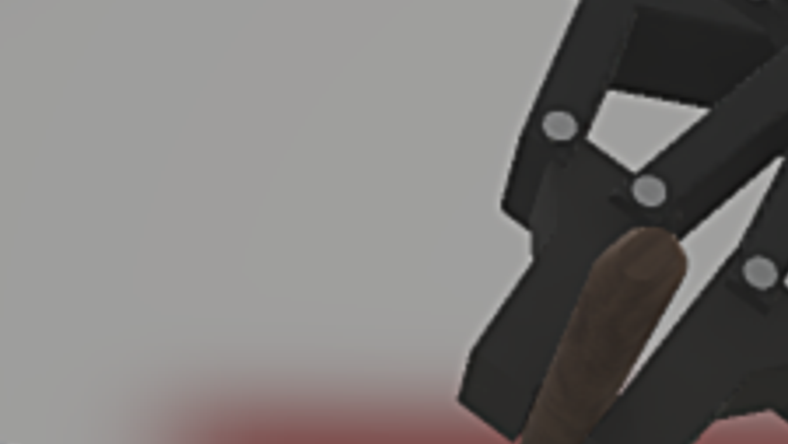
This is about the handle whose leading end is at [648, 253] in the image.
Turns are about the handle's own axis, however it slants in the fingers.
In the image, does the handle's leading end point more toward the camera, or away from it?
toward
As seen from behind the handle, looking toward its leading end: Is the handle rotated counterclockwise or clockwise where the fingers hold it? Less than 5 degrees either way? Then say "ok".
counterclockwise
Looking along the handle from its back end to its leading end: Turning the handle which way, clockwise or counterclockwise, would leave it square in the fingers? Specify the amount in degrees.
clockwise, 8.9 degrees
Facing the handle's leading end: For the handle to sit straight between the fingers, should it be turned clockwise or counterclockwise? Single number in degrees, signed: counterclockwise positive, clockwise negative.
8.9
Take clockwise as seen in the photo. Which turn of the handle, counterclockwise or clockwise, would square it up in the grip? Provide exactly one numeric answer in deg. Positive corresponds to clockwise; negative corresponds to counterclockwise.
-8.9
